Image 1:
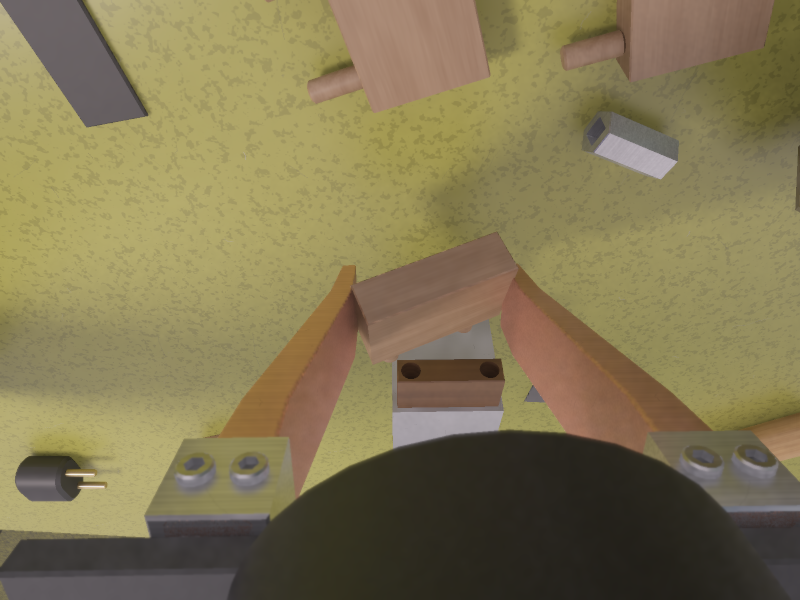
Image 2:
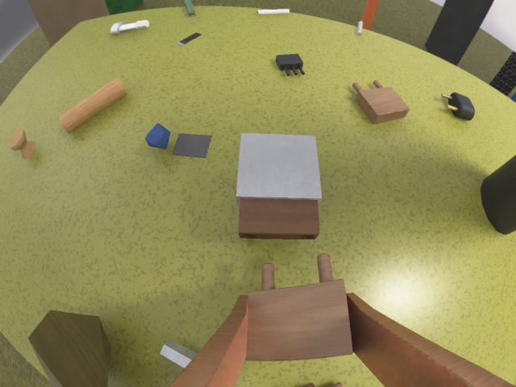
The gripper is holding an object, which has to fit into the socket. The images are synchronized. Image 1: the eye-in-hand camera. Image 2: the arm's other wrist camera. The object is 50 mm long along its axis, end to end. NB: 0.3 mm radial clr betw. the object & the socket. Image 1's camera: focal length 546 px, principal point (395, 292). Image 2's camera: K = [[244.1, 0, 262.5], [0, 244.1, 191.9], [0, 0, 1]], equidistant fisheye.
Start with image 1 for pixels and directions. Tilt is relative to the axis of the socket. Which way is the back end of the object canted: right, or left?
It's canted right.

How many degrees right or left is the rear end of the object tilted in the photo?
2° right.

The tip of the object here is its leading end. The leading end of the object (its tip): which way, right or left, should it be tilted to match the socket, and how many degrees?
Right, 2°

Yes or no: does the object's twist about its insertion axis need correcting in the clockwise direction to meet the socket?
Yes

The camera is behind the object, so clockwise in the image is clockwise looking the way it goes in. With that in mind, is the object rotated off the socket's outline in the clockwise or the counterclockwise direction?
It's rotated off in the counterclockwise direction.

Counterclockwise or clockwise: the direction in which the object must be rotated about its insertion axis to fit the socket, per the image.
clockwise

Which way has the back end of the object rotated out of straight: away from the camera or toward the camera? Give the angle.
Toward the camera, 16°

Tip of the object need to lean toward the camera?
Yes

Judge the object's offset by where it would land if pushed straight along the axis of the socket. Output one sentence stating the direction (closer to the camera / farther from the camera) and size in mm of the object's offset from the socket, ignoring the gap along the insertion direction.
The object is 4.5 mm farther from the camera.

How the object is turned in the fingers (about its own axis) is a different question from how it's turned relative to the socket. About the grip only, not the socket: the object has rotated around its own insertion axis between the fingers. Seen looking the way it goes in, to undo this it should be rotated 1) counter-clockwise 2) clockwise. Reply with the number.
2

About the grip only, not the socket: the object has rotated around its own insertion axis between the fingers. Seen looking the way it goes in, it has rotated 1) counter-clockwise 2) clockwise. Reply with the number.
1

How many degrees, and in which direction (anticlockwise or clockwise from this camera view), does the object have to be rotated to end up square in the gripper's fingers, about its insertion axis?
22°, clockwise

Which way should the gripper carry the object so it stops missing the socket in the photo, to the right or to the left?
It should carry it to the right.

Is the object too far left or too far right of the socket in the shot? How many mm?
Left, 9.6 mm

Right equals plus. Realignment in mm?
9.6 mm
